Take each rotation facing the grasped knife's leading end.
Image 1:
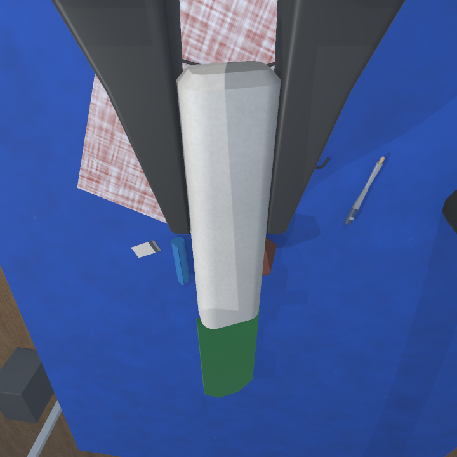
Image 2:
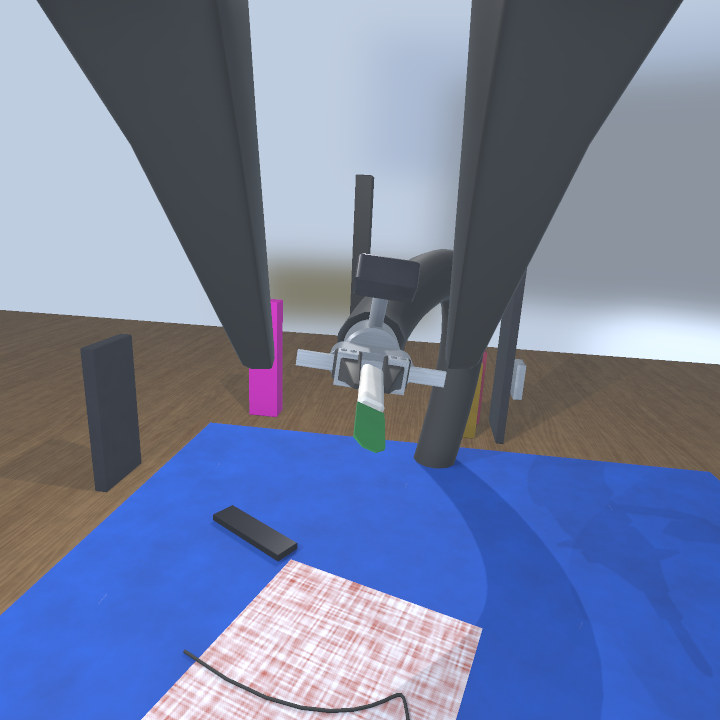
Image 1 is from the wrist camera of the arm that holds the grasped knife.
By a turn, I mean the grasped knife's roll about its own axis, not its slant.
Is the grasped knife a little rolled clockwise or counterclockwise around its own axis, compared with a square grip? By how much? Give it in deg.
17° clockwise
